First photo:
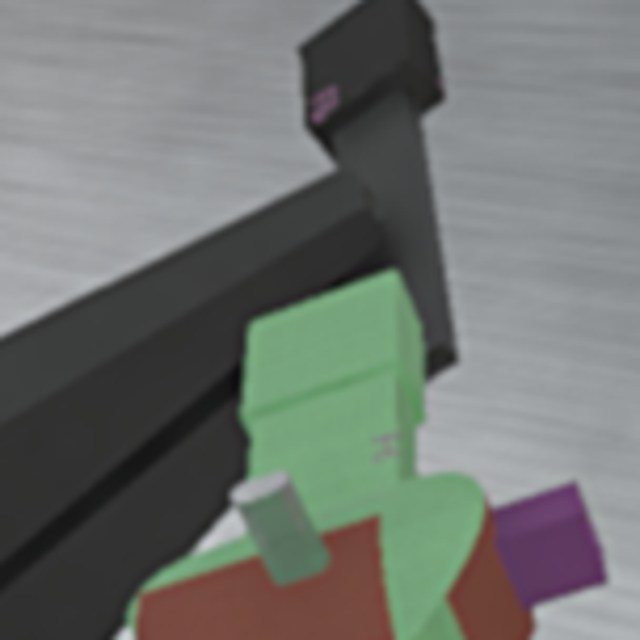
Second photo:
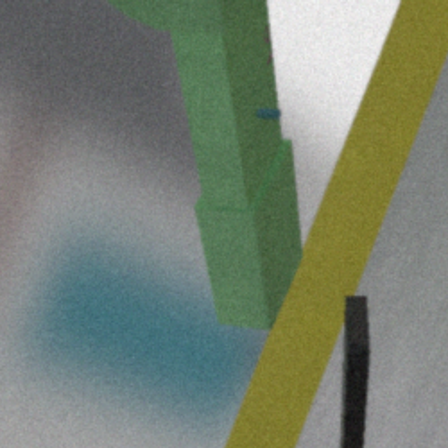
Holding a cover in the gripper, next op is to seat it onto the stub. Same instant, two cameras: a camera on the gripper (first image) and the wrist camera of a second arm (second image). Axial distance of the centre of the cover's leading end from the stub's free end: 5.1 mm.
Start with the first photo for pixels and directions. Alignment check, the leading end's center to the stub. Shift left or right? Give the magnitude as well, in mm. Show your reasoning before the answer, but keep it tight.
Leading end at [335, 326], stub at [406, 385]
Gap along the axis ≈ 5.1 mm
Pushed straight on, it lands at [333, 300]
Its miss has a component of 64.8 px left
Scale that way ≈ 9.75 px/mm
Offset = 64.8 / 9.75 = 6.6 mm
Final answer: right, 6.6 mm
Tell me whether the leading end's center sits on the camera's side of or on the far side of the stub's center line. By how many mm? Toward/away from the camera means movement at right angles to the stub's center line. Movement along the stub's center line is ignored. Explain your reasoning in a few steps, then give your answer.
The first photo: leading end at [335, 326], stub at [406, 385]
The second photo: leading end at [262, 289], stub at [357, 318]
Let g be the gap along the axis, d the offset away from the first photo's camera, and s the offset to the right in the first photo
s ≈ -6.6 mm
In the first photo it looks -6.7 mm out along the axis: 0.54 g + 0.84 d + 0.02 s = -6.7
In the second photo it looks 3.3 mm out along the axis: 0.75 g - 0.31 d + 0.59 s = 3.3
Solving: g = 5.0 mm, d = -11.0 mm
Final answer: camera's side, 11.0 mm
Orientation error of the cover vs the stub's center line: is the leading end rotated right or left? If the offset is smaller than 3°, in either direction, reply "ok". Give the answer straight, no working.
ok
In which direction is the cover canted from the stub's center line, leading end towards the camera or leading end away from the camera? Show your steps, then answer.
If it were straight, the cover would be seen about 31° from end-on
It's seen about 28° from end-on
Its tail end leans 31 - 28 = 3° towards the camera, so its leading end points away from the camera
Final answer: away
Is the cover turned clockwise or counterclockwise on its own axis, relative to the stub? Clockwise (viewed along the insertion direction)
clockwise
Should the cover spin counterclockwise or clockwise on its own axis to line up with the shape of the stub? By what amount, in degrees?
counterclockwise, 15°
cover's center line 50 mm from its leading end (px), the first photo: [331, 627]
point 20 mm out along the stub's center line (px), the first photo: [419, 498]
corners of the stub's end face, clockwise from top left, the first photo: [363, 405], [441, 355], [450, 365], [372, 415]
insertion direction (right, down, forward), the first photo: [0.00, -0.66, 0.76]
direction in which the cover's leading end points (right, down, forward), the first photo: [0.04, -0.62, 0.79]
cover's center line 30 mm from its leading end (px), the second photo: [230, 70]
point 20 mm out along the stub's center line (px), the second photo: [363, 193]
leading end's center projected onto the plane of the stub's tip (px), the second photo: [263, 318]
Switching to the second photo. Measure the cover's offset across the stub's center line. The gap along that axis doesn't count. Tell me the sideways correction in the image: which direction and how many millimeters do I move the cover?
Right, 12.9 mm
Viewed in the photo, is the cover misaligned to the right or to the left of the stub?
Left
